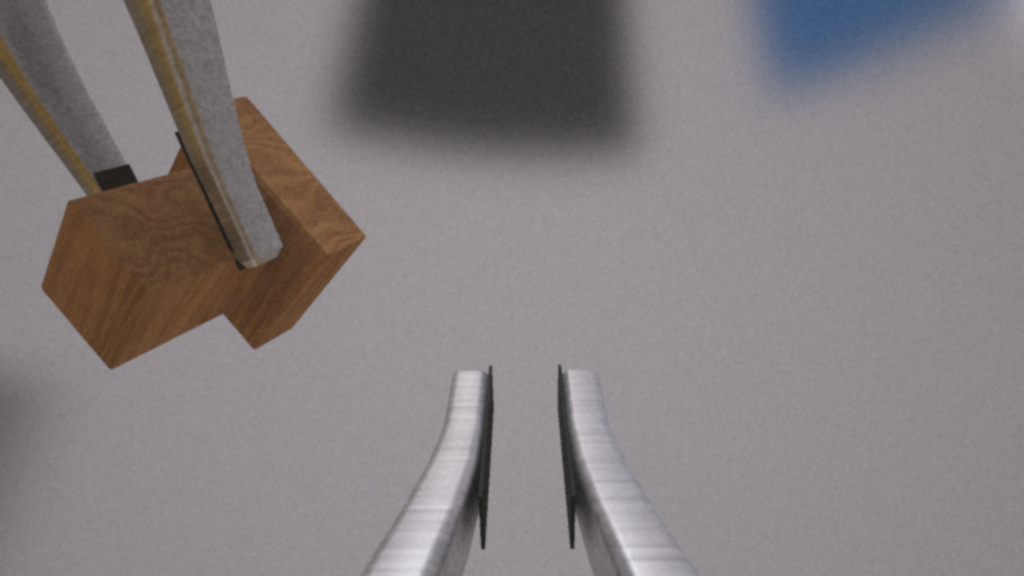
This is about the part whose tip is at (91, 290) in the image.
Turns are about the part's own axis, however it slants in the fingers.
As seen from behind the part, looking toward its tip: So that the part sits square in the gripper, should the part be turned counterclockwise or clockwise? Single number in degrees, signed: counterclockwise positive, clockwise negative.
26.8
